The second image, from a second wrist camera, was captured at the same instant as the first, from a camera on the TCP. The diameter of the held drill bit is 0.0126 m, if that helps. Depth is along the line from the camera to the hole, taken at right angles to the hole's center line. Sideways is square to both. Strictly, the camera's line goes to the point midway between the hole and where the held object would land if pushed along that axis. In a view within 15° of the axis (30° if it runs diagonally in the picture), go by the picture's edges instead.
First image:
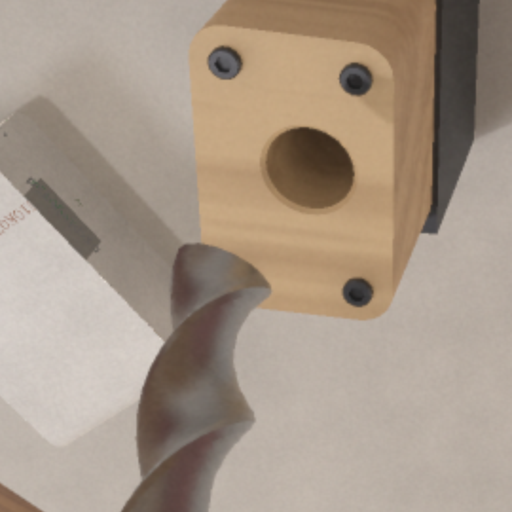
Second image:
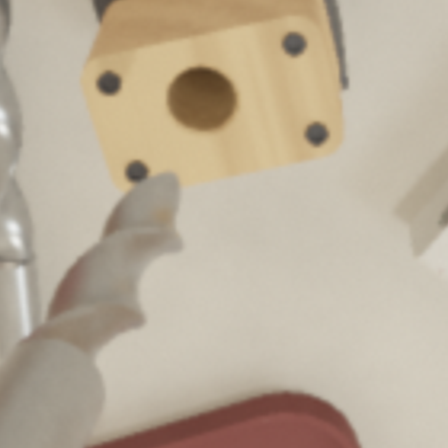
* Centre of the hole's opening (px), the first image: [309, 170]
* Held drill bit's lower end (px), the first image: [224, 270]
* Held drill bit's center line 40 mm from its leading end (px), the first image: [193, 437]
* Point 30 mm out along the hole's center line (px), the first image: [255, 260]
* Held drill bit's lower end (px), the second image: [162, 205]
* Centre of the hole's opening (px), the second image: [201, 100]
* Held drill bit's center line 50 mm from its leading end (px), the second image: [94, 316]
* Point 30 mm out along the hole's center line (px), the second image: [190, 167]
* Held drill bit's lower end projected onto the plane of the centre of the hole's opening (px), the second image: [181, 108]
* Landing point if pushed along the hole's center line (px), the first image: [303, 144]
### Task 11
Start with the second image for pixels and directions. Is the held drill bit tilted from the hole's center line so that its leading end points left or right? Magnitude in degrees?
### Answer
Right, 6°
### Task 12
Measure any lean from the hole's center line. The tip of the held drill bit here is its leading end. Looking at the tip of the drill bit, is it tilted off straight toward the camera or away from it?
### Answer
Away
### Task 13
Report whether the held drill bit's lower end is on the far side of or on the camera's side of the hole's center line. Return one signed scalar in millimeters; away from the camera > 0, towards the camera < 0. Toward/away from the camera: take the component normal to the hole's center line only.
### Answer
2.4
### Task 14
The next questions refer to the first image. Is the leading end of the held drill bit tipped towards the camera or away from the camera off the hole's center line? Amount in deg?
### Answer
Away, 7°
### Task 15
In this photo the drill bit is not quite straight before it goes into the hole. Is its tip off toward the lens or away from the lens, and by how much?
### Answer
Away from the lens, 7°
